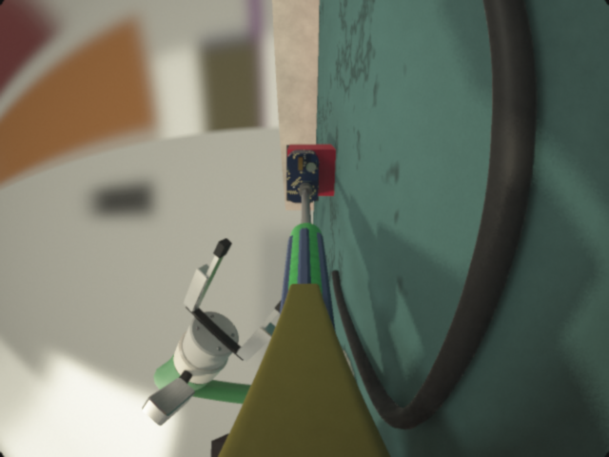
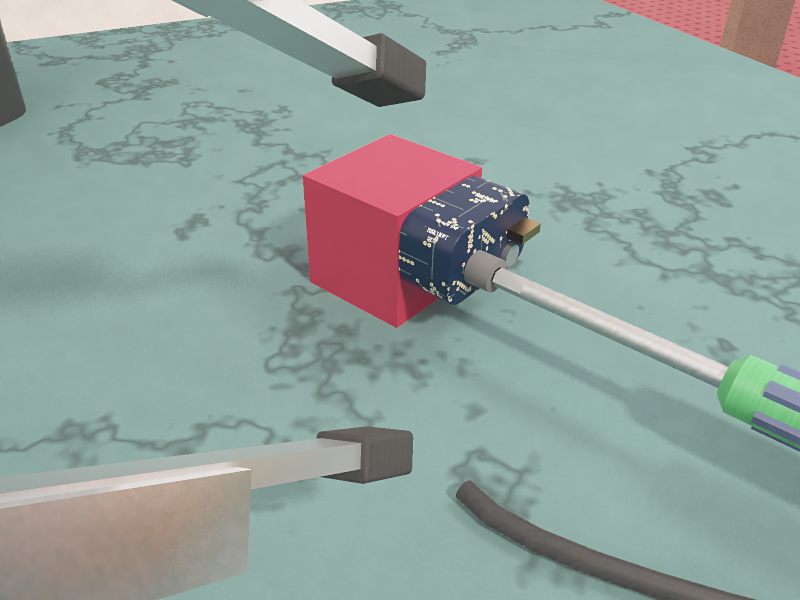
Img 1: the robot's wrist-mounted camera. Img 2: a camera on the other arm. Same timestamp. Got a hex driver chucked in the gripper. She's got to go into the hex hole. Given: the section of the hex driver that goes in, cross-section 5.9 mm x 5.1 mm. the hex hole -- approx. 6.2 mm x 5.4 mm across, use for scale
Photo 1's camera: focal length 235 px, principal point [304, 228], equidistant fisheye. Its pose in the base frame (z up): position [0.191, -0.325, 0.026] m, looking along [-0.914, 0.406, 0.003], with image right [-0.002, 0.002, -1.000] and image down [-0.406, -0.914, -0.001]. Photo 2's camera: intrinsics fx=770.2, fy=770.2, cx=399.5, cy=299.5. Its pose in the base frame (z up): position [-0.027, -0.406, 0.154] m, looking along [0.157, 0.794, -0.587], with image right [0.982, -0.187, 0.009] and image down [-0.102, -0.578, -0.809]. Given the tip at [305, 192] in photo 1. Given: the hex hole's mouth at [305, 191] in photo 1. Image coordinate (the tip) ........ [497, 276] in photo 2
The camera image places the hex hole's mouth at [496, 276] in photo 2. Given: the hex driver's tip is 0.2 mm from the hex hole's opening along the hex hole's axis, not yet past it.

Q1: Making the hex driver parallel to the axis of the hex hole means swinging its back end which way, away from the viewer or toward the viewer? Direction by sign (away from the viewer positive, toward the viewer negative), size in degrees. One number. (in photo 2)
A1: 0
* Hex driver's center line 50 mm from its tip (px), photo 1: [306, 218]
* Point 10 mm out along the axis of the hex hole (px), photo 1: [305, 196]
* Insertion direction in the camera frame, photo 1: [0.00, -0.46, 0.89]
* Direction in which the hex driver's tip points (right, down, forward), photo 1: [0.00, -0.45, 0.89]
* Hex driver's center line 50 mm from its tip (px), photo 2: [654, 347]
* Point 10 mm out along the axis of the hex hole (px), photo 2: [525, 289]
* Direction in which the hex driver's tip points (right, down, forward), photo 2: [-0.77, -0.39, 0.52]
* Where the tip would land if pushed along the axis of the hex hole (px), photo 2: [496, 276]
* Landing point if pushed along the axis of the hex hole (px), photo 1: [305, 191]
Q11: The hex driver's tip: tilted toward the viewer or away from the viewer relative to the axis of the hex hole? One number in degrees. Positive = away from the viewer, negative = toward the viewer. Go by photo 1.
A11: 0
